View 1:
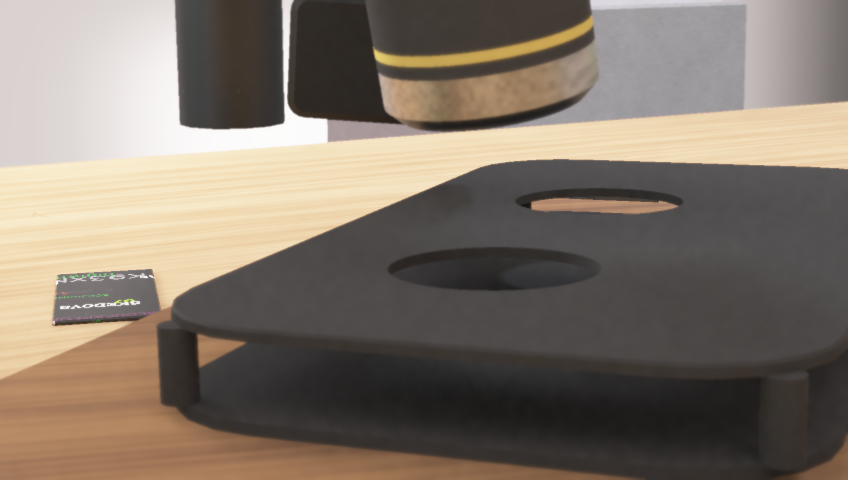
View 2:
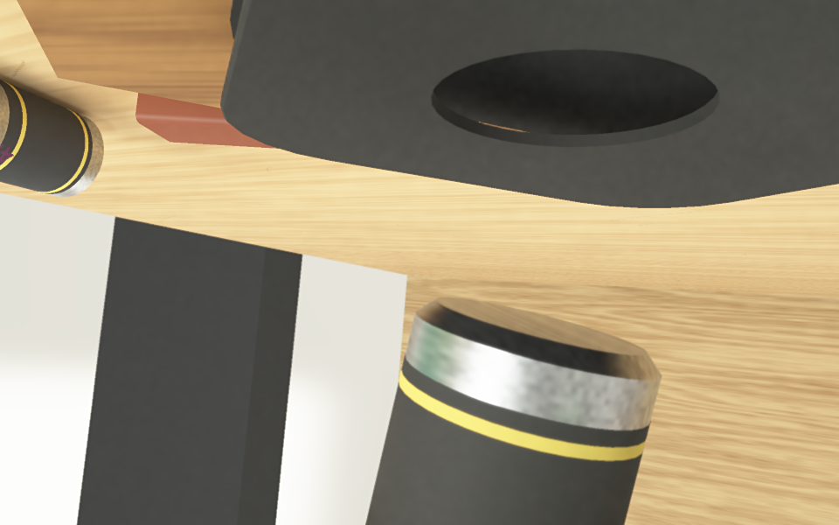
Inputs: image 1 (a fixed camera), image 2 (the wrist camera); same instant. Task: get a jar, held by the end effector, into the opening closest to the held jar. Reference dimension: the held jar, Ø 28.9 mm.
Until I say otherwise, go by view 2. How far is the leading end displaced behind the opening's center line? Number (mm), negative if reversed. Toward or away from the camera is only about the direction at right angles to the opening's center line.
6.8
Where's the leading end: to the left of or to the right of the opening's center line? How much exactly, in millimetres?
1.8 mm left
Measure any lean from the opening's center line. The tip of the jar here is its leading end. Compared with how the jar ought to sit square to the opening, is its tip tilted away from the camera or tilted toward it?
Toward it
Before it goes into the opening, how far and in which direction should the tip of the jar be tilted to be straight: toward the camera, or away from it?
6° away from the camera
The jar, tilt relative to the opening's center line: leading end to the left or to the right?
right
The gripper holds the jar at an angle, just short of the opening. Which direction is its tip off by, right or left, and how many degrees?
Right, 10 degrees
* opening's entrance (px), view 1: [494, 267]
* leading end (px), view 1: [493, 104]
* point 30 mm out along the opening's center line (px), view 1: [492, 53]
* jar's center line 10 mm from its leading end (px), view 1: [482, 30]
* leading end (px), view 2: [538, 323]
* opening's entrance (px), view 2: [567, 108]
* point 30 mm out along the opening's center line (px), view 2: [550, 384]
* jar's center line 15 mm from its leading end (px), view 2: [508, 445]
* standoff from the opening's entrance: 23.7 mm
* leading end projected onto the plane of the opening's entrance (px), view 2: [550, 127]
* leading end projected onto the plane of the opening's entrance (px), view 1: [494, 277]
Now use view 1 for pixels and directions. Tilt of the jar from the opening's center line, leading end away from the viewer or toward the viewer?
away
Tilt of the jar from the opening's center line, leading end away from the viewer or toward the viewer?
away
